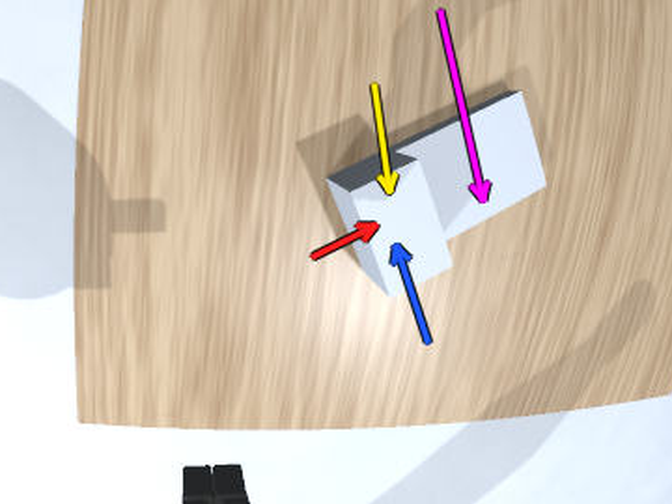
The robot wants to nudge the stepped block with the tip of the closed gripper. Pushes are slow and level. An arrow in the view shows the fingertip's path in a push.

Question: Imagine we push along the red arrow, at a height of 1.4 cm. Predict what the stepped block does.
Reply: It slides along with almost no turn.

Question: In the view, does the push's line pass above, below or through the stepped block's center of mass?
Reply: Through it

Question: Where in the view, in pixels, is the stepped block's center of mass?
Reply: (426, 196)

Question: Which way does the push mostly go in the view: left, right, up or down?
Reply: right

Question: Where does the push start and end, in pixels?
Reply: From (313, 256) to (375, 225)
